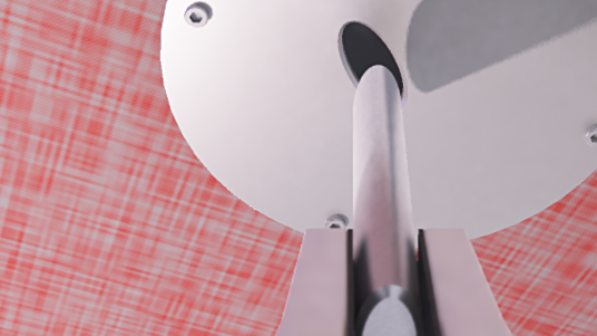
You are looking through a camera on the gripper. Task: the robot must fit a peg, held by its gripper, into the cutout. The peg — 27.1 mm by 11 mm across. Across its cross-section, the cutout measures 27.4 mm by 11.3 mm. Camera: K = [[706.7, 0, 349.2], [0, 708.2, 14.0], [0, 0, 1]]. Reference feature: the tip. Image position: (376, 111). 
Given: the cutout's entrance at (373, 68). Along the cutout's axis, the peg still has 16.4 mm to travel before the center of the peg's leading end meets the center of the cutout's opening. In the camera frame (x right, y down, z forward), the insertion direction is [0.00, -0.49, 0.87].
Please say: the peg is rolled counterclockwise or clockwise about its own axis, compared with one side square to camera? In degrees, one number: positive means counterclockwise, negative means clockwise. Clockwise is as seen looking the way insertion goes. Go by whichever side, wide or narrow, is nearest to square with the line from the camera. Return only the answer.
-3

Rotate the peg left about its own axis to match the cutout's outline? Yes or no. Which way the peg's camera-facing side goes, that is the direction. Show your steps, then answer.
Across its tip, its midline runs from (358, 111) to (395, 111)
Matched to the cutout, that would run from (359, 118) to (394, 105)
So it's rolled about 25° right
Answer: yes
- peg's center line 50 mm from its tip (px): (386, 297)
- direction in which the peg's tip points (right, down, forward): [0.00, -0.49, 0.87]
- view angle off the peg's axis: 37°
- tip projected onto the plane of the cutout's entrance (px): (374, 71)
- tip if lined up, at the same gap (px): (375, 108)
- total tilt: 0°
